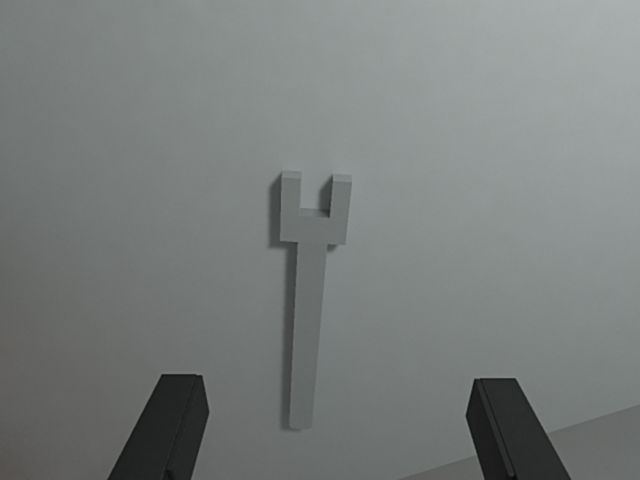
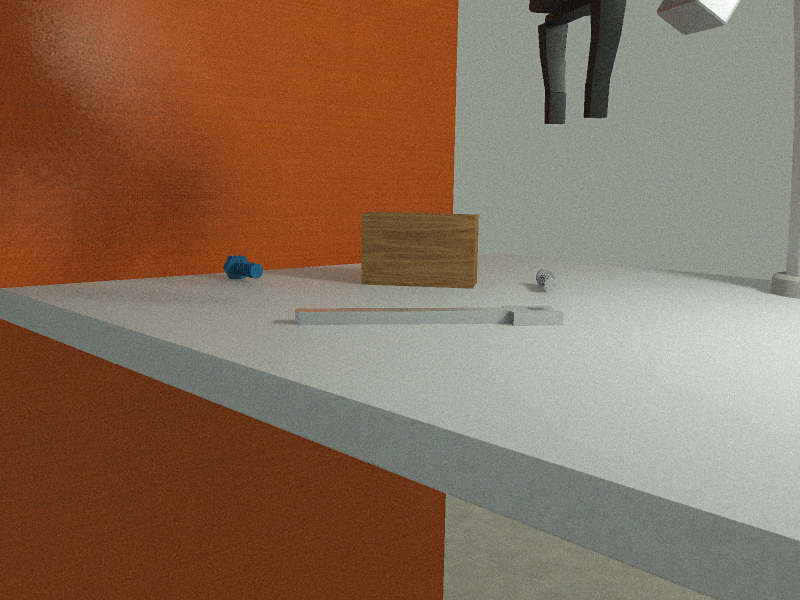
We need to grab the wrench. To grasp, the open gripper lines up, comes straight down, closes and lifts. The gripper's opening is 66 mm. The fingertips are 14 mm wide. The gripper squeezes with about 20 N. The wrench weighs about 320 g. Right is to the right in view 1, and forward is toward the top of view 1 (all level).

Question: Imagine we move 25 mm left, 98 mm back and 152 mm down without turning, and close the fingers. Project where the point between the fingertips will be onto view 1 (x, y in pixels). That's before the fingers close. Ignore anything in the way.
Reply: [293, 309]

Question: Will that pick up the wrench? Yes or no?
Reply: Yes

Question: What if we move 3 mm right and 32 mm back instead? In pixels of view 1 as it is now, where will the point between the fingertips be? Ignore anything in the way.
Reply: [346, 472]

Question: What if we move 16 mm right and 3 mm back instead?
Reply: [401, 403]

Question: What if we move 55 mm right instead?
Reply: [558, 399]

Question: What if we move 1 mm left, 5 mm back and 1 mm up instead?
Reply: [334, 410]

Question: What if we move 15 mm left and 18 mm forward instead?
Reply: [271, 341]

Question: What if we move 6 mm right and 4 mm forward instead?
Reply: [359, 385]

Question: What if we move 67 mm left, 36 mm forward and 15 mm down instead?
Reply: [63, 238]

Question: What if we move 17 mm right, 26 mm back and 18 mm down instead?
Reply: [389, 406]
